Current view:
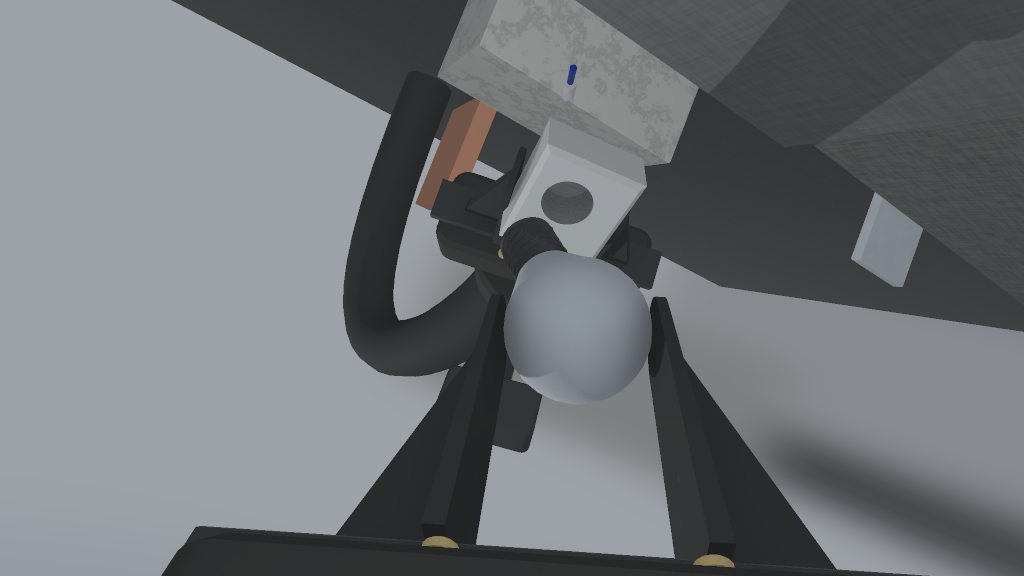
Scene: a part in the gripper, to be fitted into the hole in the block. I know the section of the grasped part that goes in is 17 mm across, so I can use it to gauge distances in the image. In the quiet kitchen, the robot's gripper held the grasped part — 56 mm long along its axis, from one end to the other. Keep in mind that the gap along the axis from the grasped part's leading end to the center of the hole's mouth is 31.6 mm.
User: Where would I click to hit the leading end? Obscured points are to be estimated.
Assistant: [526, 239]
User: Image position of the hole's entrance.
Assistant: [567, 203]
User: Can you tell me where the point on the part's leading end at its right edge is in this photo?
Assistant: [550, 235]
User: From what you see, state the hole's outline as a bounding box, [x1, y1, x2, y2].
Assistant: [541, 181, 593, 224]
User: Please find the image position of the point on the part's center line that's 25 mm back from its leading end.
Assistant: [557, 294]
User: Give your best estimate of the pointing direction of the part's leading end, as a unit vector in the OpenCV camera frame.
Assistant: [-0.31, -0.64, 0.70]
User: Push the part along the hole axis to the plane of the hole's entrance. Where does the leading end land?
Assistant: [533, 180]
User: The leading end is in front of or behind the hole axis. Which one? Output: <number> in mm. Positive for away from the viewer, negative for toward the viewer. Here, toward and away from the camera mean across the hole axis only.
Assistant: -8.6
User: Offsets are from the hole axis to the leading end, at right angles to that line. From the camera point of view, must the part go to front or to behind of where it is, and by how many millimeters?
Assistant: To behind, 8.6 mm
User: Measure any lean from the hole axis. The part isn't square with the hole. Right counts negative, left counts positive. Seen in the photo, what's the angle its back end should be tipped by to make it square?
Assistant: 23°
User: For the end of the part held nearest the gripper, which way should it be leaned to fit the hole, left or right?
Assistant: left
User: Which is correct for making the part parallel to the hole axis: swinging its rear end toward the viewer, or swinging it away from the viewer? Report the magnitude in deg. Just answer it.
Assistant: 2° away
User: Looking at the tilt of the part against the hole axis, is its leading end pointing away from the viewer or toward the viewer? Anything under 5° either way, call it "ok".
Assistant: ok
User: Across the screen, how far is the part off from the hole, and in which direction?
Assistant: 12.1 mm to the left
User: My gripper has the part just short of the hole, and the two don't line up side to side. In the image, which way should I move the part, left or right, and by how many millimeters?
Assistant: Right, 12.1 mm
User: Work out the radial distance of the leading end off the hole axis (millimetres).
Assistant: 14.9
